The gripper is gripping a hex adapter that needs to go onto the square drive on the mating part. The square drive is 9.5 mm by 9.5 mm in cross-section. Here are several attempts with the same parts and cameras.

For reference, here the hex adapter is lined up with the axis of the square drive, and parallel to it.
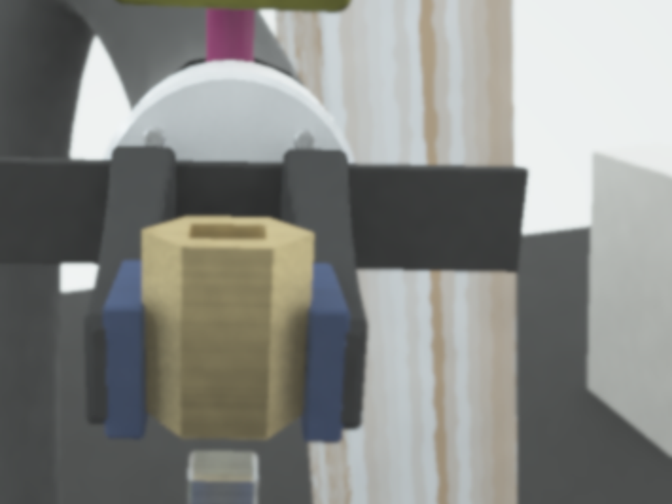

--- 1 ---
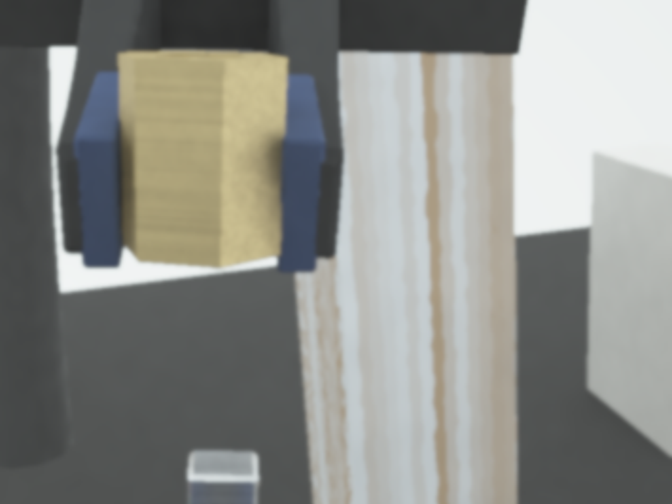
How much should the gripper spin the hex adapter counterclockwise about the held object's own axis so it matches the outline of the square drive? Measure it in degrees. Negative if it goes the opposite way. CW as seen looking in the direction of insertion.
15
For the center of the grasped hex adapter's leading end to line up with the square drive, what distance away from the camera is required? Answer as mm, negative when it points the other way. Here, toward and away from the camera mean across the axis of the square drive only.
-5

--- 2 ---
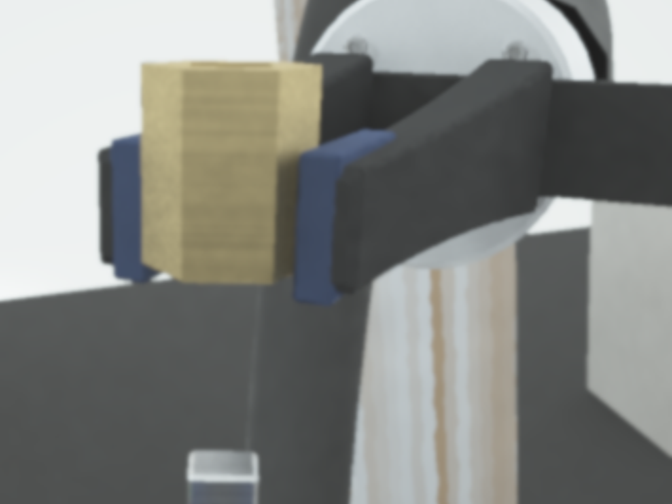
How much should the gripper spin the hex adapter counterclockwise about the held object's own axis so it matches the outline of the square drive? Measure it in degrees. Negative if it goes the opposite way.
0
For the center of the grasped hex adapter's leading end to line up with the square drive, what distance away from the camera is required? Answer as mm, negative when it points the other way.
0

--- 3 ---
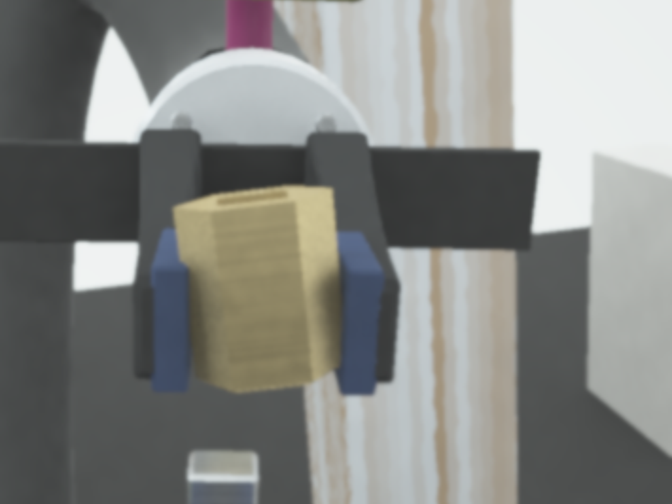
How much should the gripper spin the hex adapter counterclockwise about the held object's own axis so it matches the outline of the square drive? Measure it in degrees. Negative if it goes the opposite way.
0
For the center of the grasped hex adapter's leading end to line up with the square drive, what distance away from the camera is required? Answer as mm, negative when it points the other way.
-12
